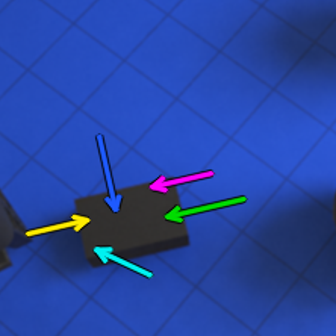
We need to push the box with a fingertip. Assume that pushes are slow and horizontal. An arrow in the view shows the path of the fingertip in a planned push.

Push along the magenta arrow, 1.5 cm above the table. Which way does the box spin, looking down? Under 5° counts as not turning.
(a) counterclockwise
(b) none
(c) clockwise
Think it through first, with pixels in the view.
The push goes from (211, 173) to (152, 187).
In the view, it goes mostly left.
The center of mass is at (133, 222).
The push's line passes above the center of mass.
Pushing left, above the center of mass, turns it counterclockwise.
Answer: a
